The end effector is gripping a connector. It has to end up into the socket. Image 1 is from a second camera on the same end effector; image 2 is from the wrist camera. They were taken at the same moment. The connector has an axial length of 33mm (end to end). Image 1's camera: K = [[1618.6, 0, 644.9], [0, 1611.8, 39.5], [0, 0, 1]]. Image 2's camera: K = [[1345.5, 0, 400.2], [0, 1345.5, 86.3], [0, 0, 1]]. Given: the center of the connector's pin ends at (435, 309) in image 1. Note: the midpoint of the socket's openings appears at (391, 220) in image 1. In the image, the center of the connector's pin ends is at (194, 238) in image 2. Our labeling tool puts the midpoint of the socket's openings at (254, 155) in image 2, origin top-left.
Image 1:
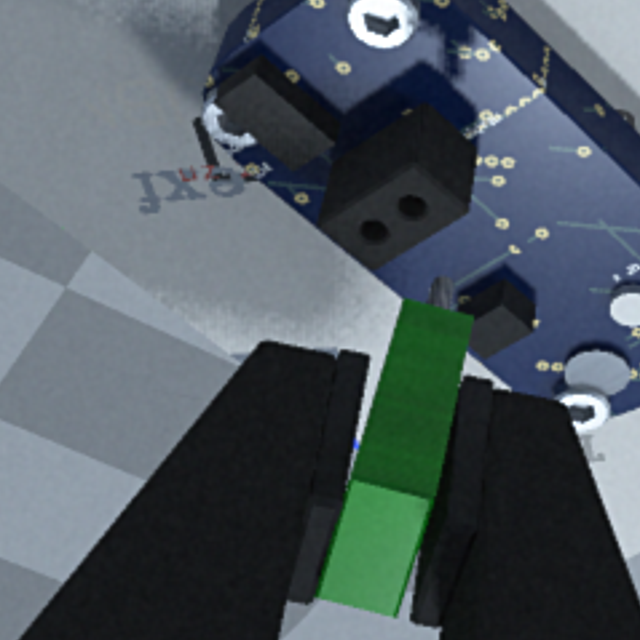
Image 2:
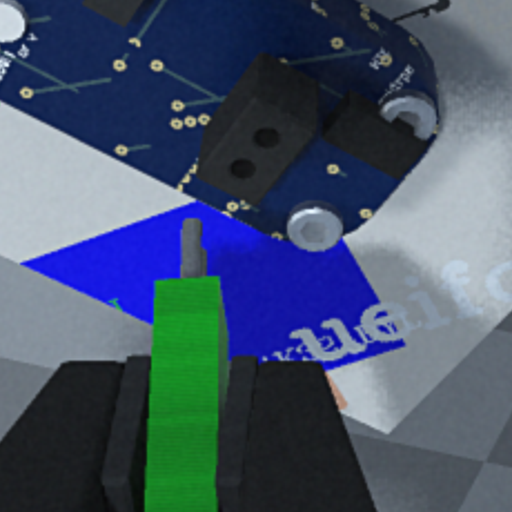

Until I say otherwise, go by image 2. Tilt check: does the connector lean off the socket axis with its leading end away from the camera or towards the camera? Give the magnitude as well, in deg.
13 deg towards
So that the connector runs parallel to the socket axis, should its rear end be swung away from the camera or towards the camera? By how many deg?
13 deg towards
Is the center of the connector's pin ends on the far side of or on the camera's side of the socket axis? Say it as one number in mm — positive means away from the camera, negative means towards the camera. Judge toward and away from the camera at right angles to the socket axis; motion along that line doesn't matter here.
2.7
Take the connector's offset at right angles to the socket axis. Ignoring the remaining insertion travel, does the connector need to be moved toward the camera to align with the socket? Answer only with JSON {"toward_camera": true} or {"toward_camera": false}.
{"toward_camera": true}
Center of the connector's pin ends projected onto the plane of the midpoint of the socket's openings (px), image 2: (207, 168)
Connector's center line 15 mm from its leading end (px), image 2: (191, 366)
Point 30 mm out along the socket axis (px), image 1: (338, 471)
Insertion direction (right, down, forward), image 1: [0.02, -0.58, 0.81]
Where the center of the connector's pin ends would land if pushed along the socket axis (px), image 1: (450, 220)
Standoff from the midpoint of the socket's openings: 11.8 mm
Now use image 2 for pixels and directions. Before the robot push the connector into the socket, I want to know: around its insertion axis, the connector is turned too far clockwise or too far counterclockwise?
Too far counterclockwise
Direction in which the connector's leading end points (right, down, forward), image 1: [0.01, -0.36, 0.93]
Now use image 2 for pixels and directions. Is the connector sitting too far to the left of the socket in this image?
Yes
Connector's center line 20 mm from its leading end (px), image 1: (401, 440)
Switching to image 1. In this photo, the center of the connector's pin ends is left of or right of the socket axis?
Right
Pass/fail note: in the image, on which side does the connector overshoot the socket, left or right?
Right
